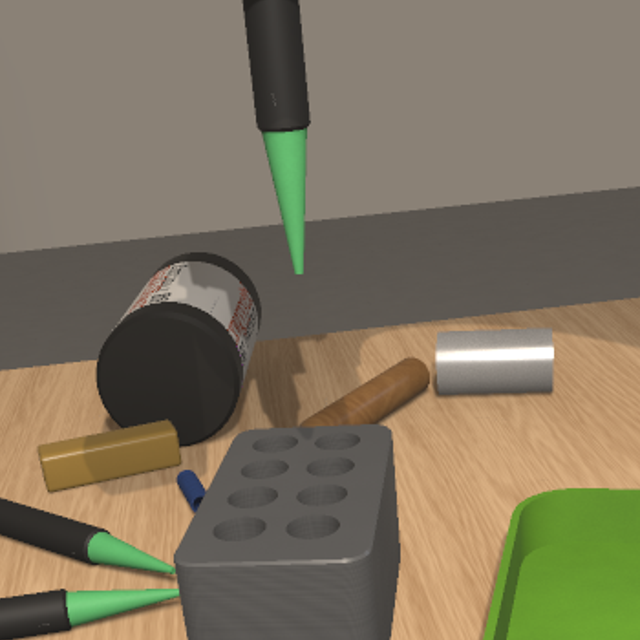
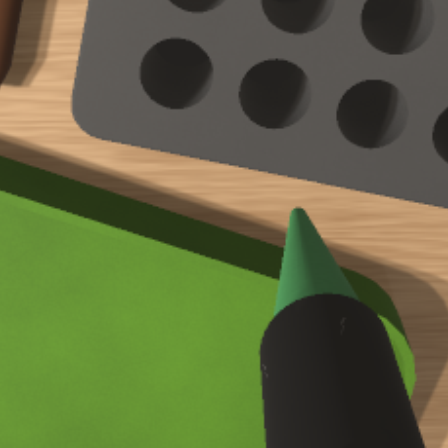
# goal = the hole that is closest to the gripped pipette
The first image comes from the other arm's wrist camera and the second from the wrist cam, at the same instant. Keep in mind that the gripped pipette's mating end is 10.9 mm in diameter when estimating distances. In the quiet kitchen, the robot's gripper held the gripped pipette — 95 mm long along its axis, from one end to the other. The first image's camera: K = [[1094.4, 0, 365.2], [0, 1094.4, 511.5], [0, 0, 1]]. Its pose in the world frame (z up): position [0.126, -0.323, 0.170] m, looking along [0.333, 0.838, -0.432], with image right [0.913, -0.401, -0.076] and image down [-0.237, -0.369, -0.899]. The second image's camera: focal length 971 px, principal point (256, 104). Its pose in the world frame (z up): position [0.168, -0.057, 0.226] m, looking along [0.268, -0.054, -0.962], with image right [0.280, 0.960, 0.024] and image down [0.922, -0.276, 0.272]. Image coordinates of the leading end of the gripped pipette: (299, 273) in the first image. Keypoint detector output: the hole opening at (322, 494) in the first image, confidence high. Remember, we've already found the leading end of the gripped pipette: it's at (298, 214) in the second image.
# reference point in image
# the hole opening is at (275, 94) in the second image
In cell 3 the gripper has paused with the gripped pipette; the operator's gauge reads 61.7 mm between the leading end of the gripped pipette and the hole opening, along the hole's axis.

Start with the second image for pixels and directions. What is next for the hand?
It's lined up and straight, so push it straight in.
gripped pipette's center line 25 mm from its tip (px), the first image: (288, 171)
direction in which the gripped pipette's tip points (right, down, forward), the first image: [0.08, 0.90, 0.42]
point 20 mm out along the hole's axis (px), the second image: (280, 124)
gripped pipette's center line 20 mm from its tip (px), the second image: (311, 281)
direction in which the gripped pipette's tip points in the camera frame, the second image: [-0.03, -0.27, 0.96]
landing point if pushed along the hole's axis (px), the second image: (277, 94)
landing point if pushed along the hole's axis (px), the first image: (322, 494)
